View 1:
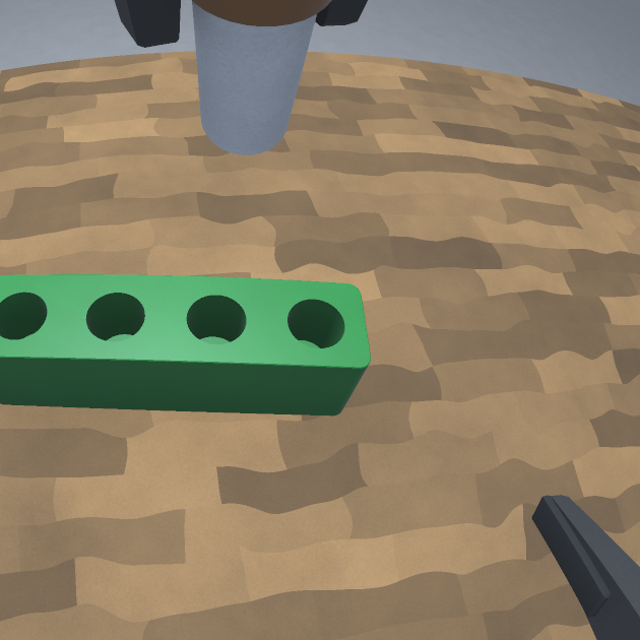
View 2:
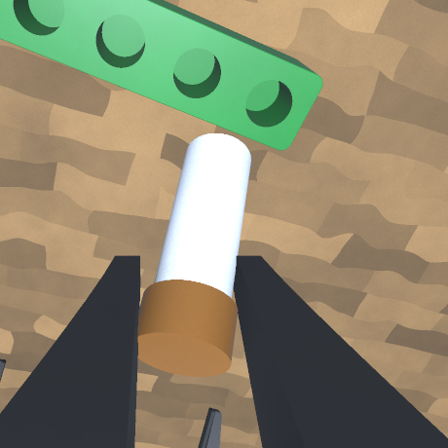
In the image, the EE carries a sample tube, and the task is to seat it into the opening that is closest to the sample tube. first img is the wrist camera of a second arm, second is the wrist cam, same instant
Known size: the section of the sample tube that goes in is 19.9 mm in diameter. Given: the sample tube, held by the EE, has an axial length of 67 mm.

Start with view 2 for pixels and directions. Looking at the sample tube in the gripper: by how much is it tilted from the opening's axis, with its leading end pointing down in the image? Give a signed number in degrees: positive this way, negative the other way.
-25
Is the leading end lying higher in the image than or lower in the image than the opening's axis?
Lower
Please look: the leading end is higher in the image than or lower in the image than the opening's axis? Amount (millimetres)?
Lower, 6 mm
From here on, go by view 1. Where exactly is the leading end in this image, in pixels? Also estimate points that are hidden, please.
(244,118)
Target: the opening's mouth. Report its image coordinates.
(216,318)
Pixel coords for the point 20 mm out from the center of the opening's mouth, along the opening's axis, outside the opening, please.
(219,285)
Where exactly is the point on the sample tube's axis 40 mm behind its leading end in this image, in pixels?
(253,14)
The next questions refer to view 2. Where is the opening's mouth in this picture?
(197,73)
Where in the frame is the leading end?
(218,156)
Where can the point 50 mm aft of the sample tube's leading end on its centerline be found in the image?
(191,296)
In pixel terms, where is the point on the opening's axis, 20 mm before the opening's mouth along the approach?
(200,83)
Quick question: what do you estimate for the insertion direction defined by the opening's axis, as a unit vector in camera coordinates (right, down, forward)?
[0.00, -0.52, 0.85]
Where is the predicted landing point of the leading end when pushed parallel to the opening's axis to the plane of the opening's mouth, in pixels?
(197,88)
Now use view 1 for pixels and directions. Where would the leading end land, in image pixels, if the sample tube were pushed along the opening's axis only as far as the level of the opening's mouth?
(223,332)
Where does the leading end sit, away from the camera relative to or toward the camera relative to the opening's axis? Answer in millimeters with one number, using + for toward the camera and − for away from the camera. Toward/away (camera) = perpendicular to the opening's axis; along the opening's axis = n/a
+6
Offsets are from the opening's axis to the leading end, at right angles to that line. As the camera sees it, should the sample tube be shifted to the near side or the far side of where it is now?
the far side
